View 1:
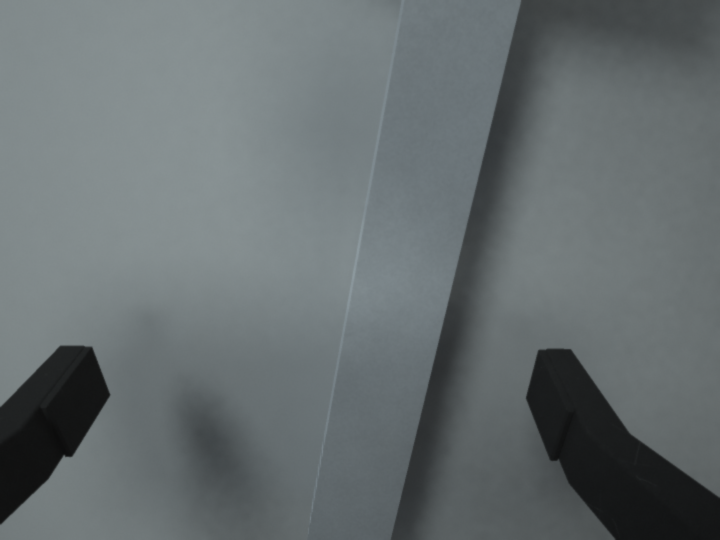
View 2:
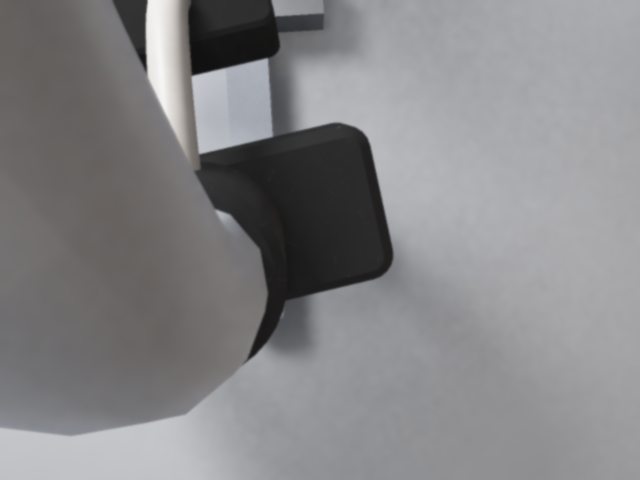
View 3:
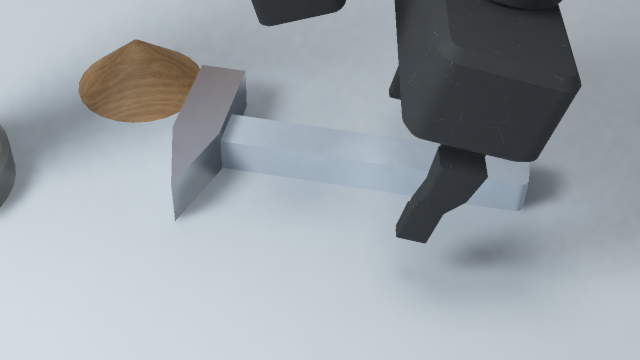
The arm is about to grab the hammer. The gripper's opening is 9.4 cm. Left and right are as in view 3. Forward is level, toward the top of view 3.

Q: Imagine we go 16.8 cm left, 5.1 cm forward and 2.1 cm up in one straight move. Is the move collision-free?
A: Yes.
